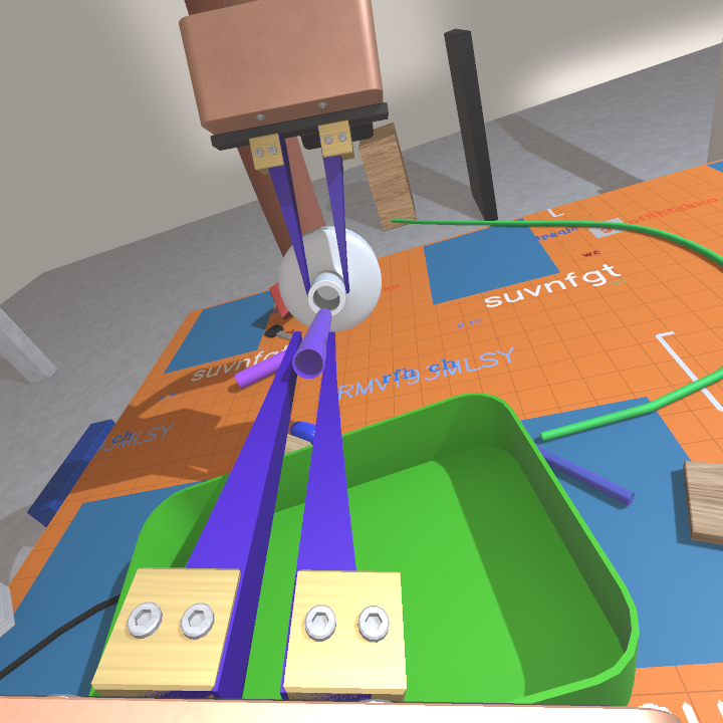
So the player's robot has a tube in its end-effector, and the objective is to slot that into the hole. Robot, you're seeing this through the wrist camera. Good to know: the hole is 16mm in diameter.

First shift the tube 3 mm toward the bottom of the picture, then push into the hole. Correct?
Not yet. That move goes the wrong way. Tilt the tube's back end 2° to the left and 11° toward the bottom of the picture, pivoting on its tip. Move the tube 3 mm toward the top of the picture. Then push it straight in.
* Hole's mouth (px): (326, 299)
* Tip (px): (324, 316)
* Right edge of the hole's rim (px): (340, 299)
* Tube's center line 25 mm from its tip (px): (322, 321)
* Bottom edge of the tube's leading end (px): (324, 323)
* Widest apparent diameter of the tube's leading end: 16 px
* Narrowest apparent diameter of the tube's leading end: 15 px
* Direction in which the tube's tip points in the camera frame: [-0.05, -0.19, 0.98]
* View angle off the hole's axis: 15°
